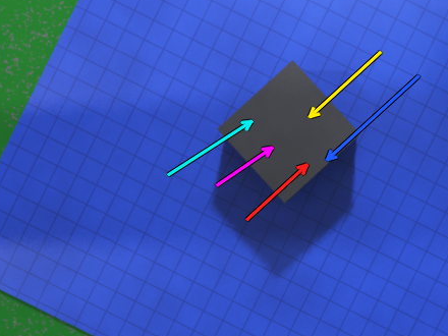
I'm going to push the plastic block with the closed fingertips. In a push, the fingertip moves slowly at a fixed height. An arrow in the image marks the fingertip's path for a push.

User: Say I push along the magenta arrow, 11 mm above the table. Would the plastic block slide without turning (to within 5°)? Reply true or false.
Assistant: true
